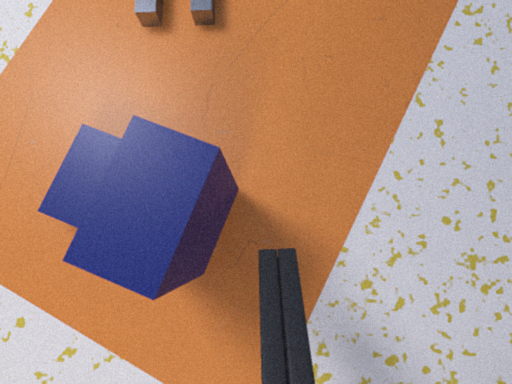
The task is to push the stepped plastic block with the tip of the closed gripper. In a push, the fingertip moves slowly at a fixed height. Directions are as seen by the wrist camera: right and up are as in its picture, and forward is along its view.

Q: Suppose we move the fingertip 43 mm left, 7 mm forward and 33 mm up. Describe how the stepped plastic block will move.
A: It slides, and turns counterclockwise by about 25° (seen from above).

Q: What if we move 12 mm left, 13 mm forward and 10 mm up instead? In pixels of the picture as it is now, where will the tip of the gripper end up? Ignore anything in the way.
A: [244, 231]
